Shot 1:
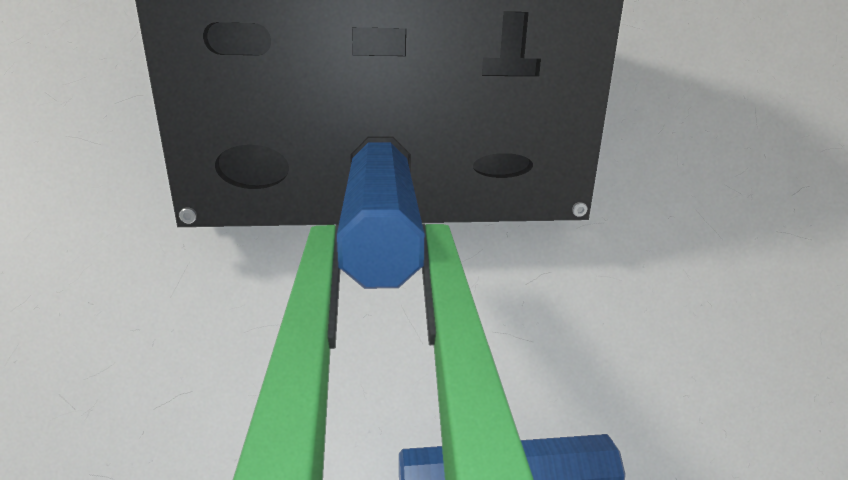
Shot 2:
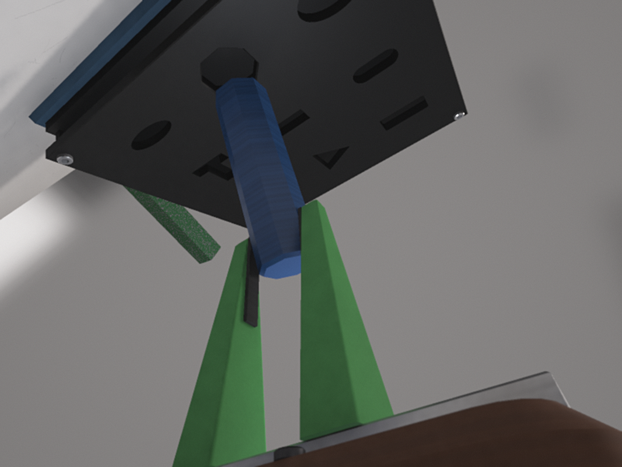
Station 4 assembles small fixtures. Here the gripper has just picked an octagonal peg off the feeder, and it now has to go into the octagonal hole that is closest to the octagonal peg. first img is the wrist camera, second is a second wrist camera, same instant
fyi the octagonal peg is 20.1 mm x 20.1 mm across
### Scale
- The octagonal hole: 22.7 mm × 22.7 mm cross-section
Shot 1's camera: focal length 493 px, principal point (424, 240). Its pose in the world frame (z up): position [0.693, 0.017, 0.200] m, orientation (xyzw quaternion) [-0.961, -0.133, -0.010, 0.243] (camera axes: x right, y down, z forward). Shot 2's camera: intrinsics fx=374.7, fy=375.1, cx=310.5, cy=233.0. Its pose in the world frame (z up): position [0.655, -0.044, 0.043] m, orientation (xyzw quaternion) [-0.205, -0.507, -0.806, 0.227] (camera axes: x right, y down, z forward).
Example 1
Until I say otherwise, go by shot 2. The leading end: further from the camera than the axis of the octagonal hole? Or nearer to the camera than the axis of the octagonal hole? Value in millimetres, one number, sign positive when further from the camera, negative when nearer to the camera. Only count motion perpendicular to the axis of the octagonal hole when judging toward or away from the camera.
1.5
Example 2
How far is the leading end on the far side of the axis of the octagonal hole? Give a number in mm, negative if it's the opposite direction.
1.5
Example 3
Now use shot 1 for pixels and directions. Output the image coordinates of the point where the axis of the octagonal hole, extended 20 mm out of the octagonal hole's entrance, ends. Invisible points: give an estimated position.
(382, 180)
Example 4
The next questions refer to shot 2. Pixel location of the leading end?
(240, 95)
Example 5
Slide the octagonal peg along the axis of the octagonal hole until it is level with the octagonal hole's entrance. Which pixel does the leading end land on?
(234, 75)
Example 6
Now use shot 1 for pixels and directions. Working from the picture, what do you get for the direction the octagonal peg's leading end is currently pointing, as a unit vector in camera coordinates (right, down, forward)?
[-0.09, -0.39, 0.92]
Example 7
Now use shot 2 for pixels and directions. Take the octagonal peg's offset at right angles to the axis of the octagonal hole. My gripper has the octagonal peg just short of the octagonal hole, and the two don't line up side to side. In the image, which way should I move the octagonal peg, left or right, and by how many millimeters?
Left, 1.7 mm
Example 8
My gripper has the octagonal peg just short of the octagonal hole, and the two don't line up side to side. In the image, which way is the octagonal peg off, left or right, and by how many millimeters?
Right, 1.7 mm
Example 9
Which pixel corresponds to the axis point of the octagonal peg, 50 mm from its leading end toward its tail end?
(270, 198)
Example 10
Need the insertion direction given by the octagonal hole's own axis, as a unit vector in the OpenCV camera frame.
[-0.28, -0.88, 0.38]
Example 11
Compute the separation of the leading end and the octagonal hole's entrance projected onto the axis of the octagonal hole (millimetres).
11.8 mm
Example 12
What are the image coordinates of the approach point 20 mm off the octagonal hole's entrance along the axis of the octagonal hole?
(239, 109)
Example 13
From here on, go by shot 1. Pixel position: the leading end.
(380, 168)
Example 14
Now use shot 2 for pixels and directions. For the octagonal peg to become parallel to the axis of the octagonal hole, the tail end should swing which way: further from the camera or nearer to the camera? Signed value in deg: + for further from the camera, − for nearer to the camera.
1
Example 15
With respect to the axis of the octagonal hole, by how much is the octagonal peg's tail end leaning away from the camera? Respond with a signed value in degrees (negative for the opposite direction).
-1
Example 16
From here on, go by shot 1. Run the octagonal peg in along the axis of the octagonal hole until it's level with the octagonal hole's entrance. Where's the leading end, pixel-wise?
(379, 161)
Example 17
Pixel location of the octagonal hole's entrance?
(381, 166)
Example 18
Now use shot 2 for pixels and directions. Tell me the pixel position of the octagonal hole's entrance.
(229, 73)
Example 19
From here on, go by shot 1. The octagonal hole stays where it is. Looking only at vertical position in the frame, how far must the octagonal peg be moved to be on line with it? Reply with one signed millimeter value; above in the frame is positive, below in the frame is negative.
-2.2 mm
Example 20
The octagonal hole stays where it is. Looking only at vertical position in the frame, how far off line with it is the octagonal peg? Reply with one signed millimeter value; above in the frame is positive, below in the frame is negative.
+2.2 mm
